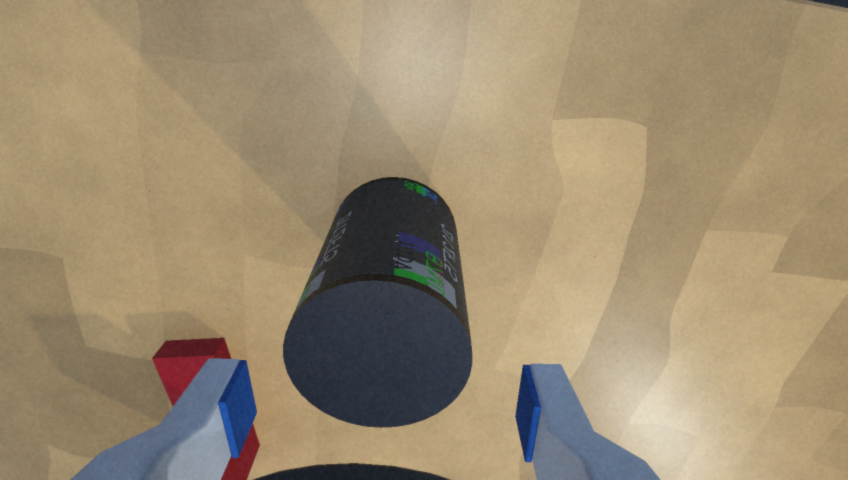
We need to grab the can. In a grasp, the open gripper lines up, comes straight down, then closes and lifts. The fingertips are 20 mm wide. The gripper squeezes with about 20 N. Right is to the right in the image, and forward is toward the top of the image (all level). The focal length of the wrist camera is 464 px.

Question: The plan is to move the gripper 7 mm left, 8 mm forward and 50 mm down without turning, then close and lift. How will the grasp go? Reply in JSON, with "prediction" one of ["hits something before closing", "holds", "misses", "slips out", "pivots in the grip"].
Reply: {"prediction": "slips out"}

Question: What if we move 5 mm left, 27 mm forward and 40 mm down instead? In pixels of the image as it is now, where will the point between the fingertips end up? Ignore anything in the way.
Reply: [378, 239]

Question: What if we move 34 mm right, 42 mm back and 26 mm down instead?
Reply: [484, 421]
